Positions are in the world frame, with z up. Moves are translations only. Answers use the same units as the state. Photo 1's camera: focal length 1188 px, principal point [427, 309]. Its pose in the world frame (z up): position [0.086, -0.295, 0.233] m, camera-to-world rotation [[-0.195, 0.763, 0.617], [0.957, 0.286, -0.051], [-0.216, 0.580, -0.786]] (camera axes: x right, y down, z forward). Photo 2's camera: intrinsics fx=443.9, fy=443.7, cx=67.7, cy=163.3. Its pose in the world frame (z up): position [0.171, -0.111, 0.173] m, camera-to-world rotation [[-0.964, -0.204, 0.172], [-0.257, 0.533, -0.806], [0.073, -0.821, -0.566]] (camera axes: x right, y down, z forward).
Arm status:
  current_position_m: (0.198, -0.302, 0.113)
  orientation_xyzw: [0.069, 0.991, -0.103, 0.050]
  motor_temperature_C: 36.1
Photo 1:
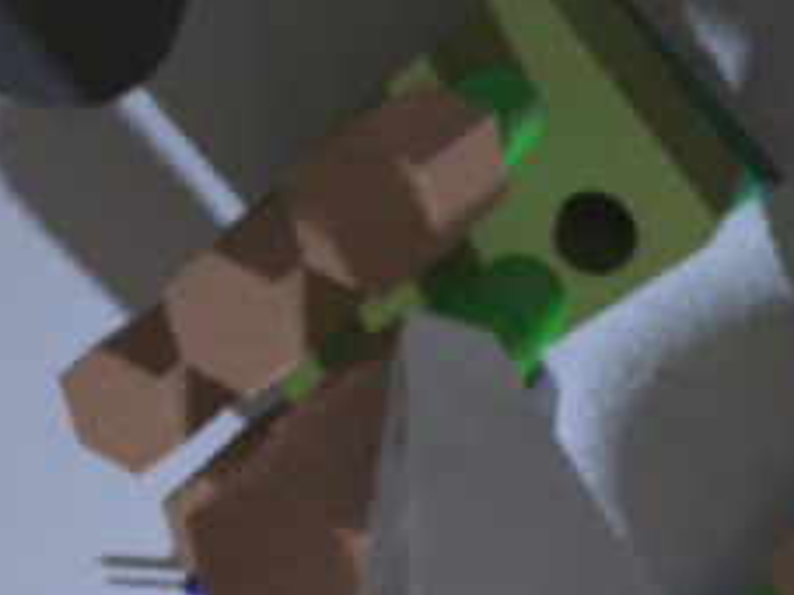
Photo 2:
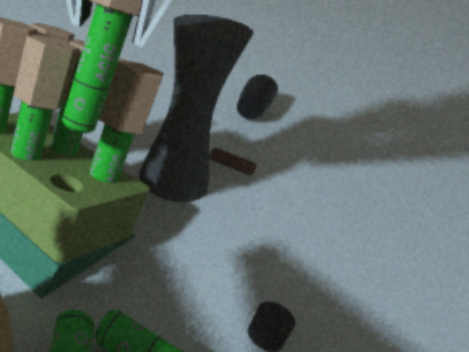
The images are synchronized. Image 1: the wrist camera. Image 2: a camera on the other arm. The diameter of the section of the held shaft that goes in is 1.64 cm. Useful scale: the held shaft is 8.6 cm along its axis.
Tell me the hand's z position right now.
0.113 m
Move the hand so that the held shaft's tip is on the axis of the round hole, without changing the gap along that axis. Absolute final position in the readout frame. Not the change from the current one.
(0.195, -0.298, 0.113)
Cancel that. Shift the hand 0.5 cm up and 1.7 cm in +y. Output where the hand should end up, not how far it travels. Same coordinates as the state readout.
(0.198, -0.285, 0.118)
